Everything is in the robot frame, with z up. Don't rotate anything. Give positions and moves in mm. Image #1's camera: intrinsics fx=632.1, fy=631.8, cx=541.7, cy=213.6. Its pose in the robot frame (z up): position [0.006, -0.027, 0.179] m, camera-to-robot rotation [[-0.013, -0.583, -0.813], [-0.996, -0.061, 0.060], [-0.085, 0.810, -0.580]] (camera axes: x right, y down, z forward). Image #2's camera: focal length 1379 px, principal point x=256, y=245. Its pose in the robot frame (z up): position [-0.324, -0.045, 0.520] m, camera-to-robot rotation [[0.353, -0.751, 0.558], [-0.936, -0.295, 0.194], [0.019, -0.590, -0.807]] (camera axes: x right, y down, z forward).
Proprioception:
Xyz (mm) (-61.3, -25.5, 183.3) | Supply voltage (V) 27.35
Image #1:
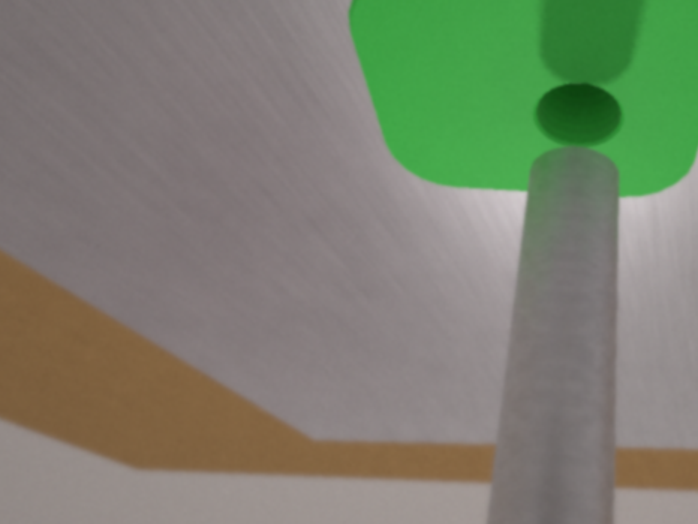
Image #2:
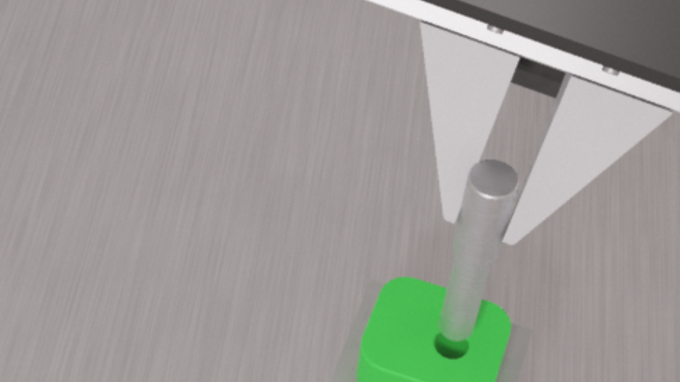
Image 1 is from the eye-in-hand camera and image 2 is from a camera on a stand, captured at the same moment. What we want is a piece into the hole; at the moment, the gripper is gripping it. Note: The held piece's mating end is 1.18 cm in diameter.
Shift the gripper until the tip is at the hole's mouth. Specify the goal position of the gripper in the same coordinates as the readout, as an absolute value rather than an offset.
(-61.4, -25.5, 172.4)
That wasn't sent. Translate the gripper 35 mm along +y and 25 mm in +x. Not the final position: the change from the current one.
(25.0, 35.0, 0.0)
